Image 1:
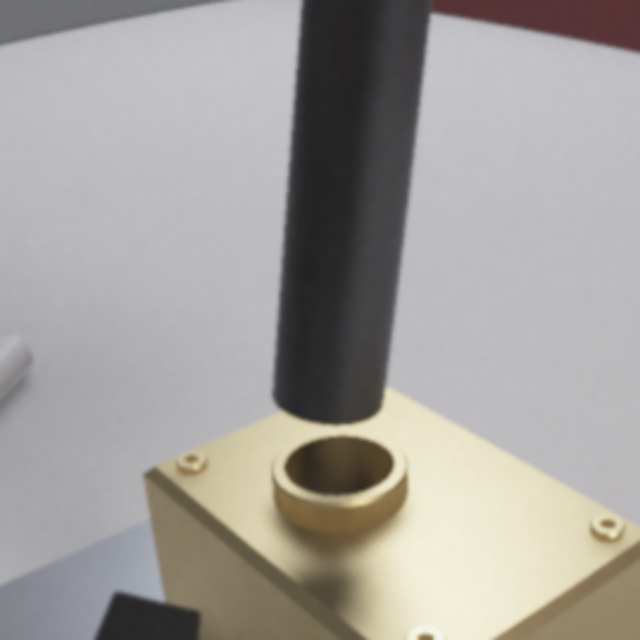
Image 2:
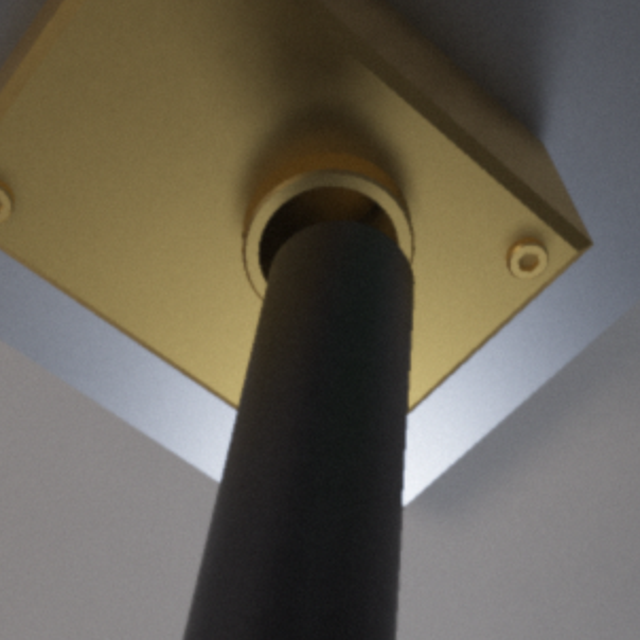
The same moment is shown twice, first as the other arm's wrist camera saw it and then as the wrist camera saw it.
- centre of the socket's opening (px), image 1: (339, 464)
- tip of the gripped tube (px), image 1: (327, 397)
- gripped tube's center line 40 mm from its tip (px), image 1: (358, 88)
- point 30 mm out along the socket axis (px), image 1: (328, 256)
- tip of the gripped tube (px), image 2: (341, 287)
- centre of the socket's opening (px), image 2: (328, 253)
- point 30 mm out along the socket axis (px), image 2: (345, 407)
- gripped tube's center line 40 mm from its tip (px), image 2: (301, 562)
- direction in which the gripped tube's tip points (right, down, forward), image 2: [0.14, -0.65, 0.75]
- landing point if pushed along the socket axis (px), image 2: (335, 236)
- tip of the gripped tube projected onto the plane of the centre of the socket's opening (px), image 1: (331, 471)

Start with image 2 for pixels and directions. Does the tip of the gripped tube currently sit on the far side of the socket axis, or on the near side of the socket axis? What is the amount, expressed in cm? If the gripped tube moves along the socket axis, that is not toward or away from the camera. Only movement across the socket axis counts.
near side, 0.18 cm

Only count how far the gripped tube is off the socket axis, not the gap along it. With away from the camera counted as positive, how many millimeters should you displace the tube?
1.8 mm

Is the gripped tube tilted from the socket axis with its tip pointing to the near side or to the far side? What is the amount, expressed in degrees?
near side, 1°

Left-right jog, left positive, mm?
0.9 mm

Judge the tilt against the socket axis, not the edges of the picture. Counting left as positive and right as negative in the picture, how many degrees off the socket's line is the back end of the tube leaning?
8°

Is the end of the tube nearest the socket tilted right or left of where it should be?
right

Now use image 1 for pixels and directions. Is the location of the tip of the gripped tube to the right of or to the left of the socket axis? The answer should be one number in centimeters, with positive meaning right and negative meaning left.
-0.10

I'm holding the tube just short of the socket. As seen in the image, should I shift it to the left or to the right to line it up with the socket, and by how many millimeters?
To the right, 1.0 mm

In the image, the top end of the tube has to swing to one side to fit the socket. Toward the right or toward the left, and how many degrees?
Toward the left, 8°
